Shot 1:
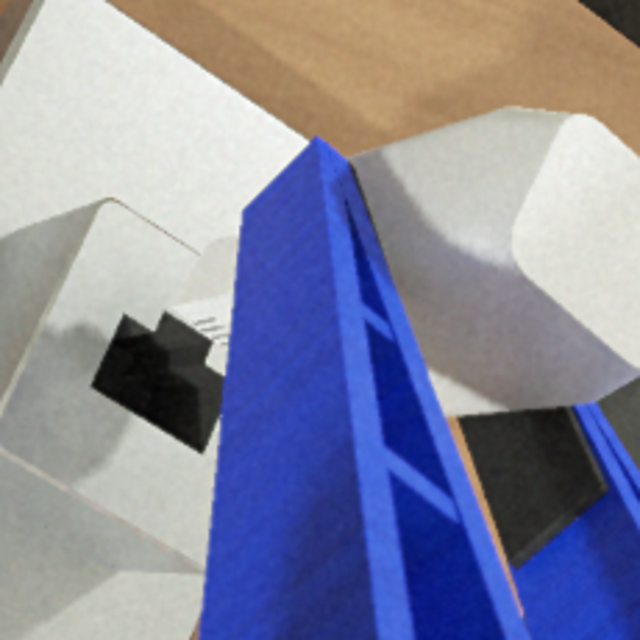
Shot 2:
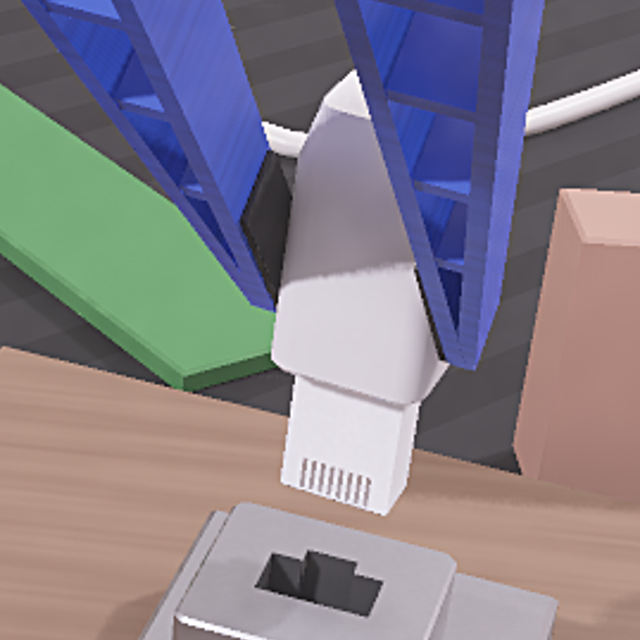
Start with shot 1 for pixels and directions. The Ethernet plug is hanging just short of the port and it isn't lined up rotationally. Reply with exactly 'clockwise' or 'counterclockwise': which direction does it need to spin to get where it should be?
counterclockwise

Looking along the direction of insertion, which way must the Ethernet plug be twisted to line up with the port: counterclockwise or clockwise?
counterclockwise

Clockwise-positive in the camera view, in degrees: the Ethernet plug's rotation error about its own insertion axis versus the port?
6°

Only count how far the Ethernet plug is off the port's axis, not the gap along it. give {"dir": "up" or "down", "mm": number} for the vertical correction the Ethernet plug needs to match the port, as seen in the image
{"dir": "down", "mm": 5}

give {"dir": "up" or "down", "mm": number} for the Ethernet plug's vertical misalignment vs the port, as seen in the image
{"dir": "up", "mm": 5}

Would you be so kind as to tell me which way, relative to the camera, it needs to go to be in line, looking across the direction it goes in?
Toward the camera

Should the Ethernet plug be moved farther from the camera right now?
No

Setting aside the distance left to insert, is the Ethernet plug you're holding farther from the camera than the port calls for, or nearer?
Farther
